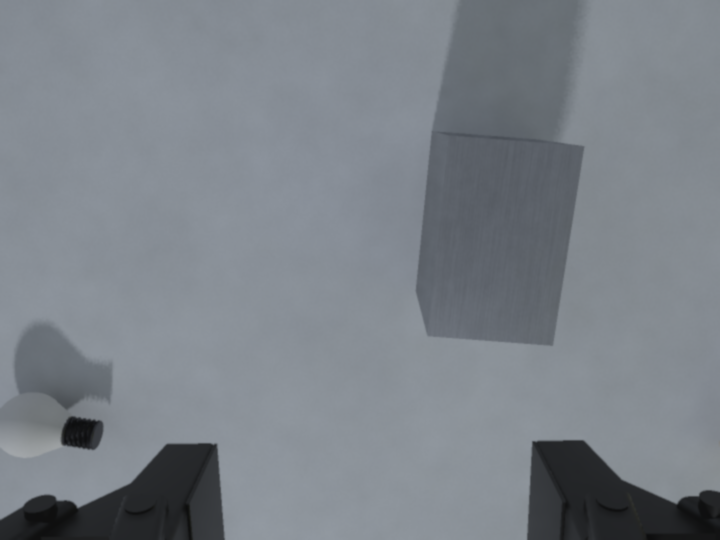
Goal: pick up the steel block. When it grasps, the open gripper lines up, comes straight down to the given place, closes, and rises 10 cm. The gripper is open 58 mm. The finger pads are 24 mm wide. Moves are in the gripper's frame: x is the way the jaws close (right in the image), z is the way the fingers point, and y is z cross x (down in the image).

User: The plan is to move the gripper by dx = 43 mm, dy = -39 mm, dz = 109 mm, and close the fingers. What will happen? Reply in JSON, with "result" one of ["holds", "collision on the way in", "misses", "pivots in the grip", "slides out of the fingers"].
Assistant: {"result": "holds"}

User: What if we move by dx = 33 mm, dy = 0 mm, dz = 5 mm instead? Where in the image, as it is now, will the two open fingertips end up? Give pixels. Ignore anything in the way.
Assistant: (397, 484) and (694, 482)
